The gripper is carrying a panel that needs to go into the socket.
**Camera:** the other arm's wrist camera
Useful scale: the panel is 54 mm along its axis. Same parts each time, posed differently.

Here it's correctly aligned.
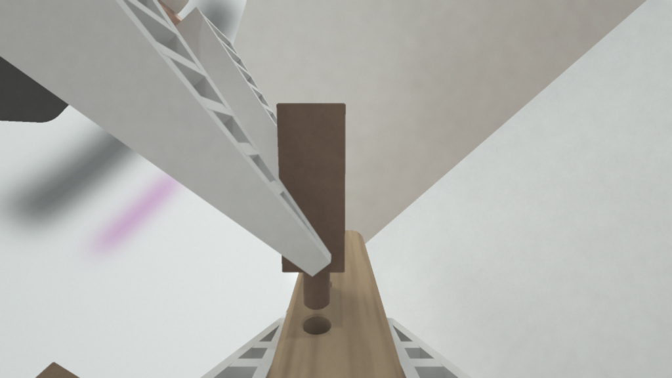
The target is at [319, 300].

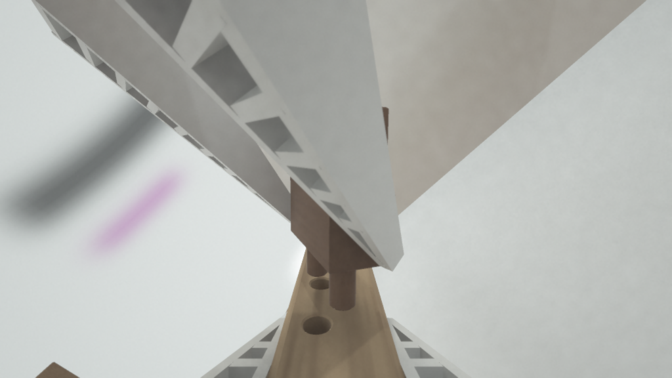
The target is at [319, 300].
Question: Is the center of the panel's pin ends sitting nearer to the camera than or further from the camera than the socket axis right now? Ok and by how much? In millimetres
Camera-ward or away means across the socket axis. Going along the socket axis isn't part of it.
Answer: 1.4 mm nearer
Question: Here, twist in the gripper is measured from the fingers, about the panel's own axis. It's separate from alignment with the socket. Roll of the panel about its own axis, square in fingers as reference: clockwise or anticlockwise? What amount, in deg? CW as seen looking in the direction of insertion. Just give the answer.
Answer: 16° clockwise

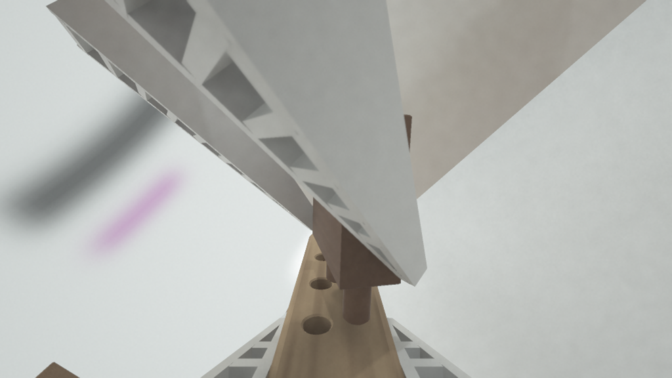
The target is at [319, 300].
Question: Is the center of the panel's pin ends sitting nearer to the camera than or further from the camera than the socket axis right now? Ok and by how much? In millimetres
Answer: 3.6 mm nearer
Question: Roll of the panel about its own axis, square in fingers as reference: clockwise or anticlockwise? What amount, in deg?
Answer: 20° clockwise

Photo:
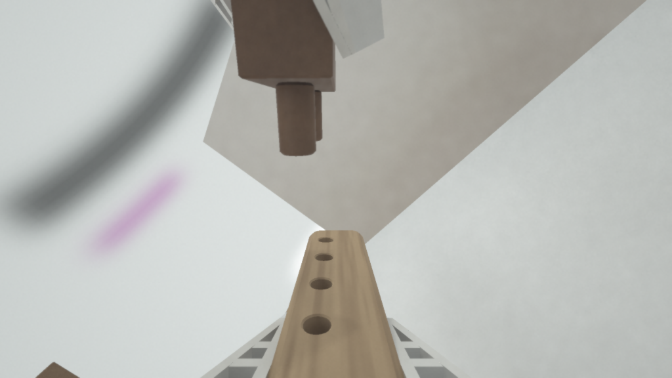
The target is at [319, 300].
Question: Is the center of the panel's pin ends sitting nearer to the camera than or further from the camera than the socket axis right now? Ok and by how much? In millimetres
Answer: 13.7 mm nearer
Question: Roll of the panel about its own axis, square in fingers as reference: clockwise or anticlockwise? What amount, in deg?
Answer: 25° clockwise

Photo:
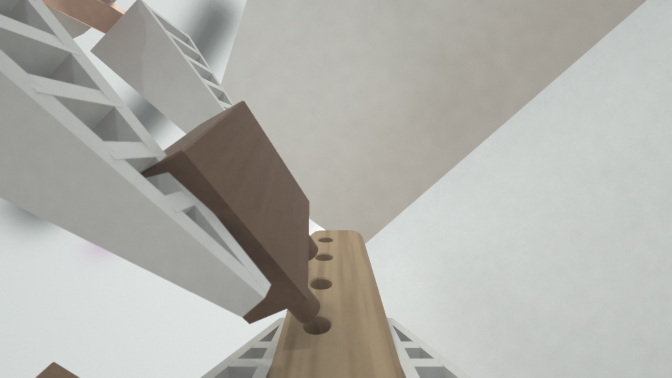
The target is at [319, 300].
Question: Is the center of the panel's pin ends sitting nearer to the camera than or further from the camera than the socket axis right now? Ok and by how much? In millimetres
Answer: 2.2 mm nearer
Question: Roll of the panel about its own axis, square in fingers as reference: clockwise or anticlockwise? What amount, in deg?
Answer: 5° clockwise

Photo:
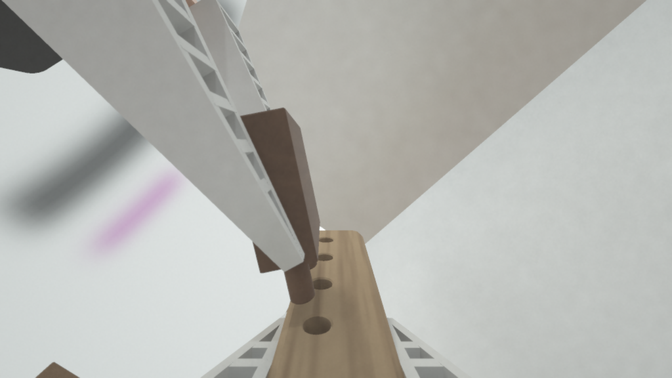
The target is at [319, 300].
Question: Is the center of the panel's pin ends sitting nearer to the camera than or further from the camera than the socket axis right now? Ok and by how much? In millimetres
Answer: 4.3 mm further
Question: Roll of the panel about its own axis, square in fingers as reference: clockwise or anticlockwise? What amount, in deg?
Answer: 0°

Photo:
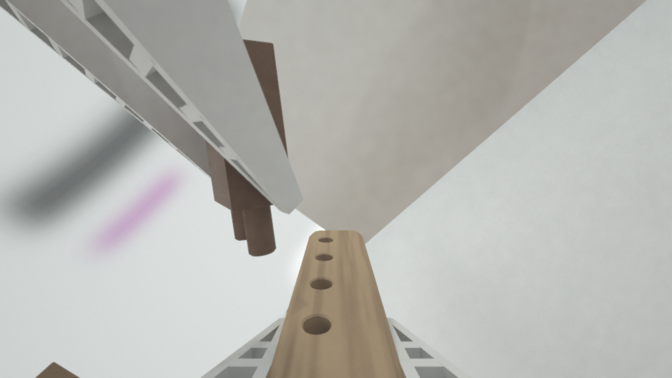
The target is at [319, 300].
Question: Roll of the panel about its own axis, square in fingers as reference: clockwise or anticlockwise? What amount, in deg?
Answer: 10° clockwise

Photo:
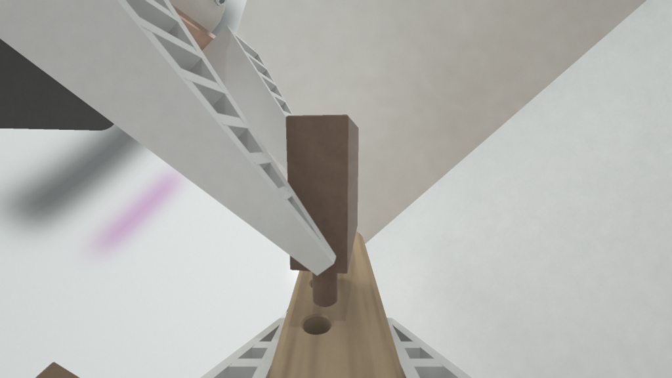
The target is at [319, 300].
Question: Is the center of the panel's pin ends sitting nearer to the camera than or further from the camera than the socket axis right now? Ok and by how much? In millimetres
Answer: 4.3 mm further
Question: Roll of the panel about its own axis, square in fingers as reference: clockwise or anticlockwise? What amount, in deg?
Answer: 1° clockwise
